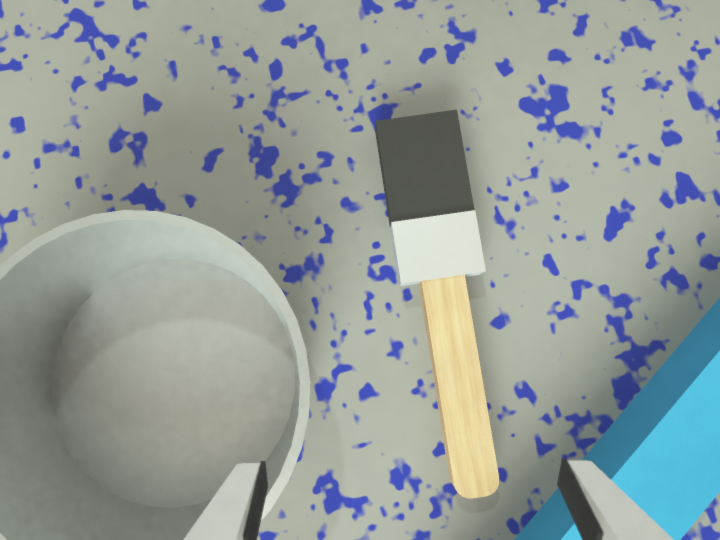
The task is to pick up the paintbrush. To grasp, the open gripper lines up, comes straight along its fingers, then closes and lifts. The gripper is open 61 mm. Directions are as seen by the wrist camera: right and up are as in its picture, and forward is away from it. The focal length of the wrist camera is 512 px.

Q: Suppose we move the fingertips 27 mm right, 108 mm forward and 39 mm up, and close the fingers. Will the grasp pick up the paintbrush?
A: Yes.
